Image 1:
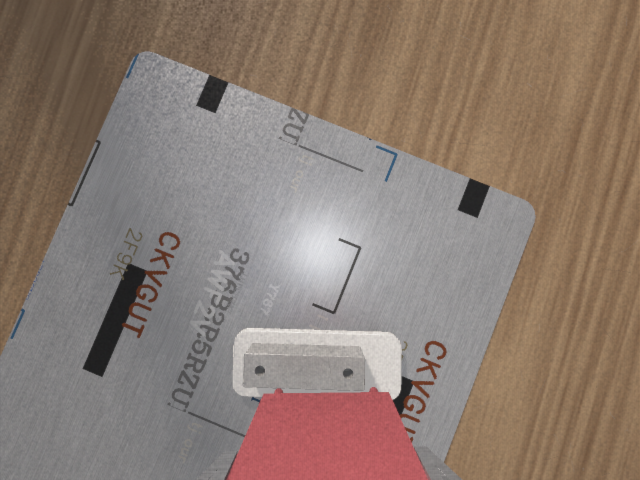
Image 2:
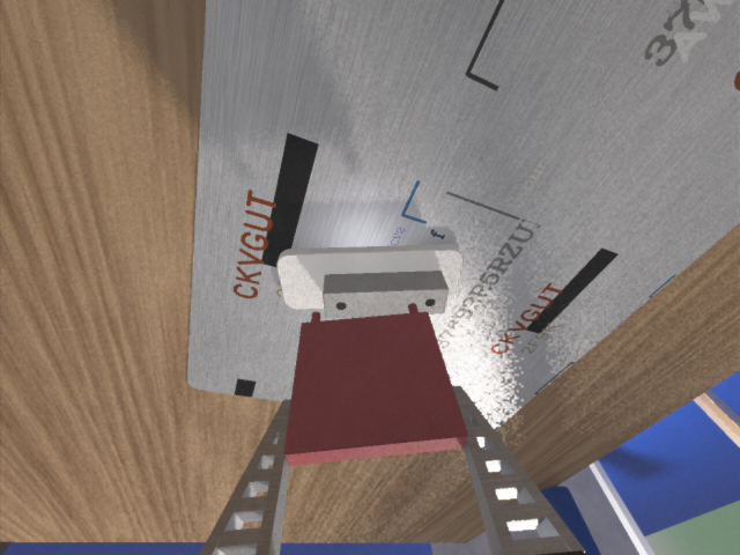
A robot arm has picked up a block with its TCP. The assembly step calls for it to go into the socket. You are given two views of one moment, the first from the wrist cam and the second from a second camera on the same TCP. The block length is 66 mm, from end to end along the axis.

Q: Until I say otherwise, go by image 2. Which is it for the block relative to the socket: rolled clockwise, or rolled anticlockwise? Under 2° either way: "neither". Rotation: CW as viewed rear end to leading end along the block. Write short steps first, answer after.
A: Across its leading end, its midline runs from (312, 314) to (416, 305)
Matched to the socket, that would run from (311, 312) to (416, 307)
So it's rolled about 3° anticlockwise
Answer: Anticlockwise
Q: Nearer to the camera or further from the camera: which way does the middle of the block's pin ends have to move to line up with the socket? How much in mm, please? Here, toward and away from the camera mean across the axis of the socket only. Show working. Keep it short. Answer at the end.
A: Image 2: leading end at (364, 309), socket at (386, 304)
Image 1: leading end at (326, 391), socket at (303, 372)
Let g be the gap along the axis, d the offset away from image 2's camera, and s the offset to the right in image 2
s ≈ -11.2 mm
In image 2 it looks 1.1 mm out along the axis: 0.68 g + 0.73 d + 0.04 s = 1.1
In image 1 it looks 7.1 mm out along the axis: 0.41 g - 0.89 d + 0.19 s = 7.1
Solving: g = 9.0 mm, d = -6.2 mm
Answer: 6.2 mm further
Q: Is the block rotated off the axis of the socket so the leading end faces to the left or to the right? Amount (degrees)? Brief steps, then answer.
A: Leading end at (364, 309)
50 mm back along its center line: (373, 404)
If it were straight, that would be at (370, 405)
The difference has a component of 2.2 px to the right
At about 2.78 px/mm, that's 2.2 / 2.78 = 0.8 mm
Its rear end leans asin(0.8 / 50) = 1° that way, so its leading end points to the left
Answer: 1° left
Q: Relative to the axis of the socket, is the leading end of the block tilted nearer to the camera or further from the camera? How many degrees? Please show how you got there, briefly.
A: If it were straight, the block would be seen about 43° from end-on
It's seen about 43° from end-on
Its rear end leans 43 - 43 = 0°
Answer: 0°
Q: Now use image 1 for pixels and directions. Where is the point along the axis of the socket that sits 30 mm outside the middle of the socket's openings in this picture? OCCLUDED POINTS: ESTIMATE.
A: (299, 404)
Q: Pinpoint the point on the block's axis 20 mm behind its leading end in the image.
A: (326, 416)
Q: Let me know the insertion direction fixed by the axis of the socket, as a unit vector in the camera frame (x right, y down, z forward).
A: [0.00, 0.04, 1.00]
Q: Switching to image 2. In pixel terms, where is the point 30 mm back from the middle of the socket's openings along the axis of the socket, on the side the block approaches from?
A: (393, 349)
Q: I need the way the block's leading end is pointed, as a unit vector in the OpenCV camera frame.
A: [-0.08, -0.60, 0.79]
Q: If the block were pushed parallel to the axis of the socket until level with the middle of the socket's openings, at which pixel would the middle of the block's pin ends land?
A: (363, 297)
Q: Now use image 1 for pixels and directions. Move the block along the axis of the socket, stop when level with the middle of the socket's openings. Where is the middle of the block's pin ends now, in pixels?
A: (325, 382)
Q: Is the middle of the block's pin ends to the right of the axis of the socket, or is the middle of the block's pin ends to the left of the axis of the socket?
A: Right
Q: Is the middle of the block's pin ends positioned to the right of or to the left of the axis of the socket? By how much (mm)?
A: 11.8 mm right
